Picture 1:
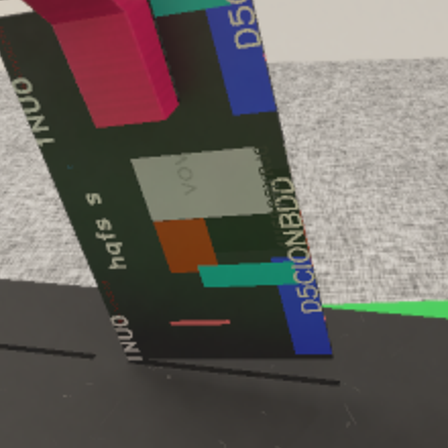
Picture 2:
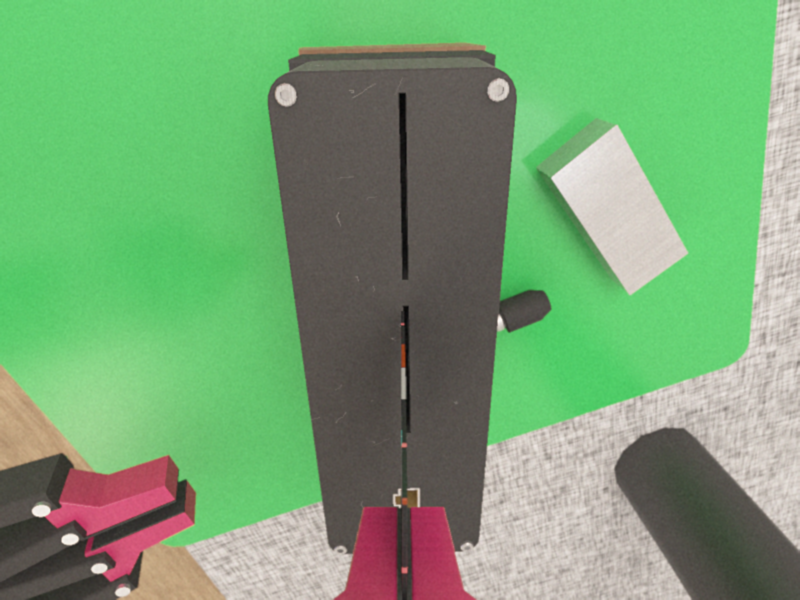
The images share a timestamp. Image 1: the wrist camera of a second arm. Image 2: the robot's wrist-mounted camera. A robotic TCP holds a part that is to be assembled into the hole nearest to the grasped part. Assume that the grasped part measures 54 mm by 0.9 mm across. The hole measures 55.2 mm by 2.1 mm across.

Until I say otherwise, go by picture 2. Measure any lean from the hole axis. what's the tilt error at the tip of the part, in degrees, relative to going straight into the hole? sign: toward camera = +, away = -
-9°
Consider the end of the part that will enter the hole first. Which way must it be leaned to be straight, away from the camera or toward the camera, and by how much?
Toward the camera, 9°
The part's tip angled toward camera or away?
away
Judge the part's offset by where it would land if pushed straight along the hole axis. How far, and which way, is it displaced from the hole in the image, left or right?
2 mm left
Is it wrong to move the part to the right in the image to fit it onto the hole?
No
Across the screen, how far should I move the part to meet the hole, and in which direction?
2 mm to the right
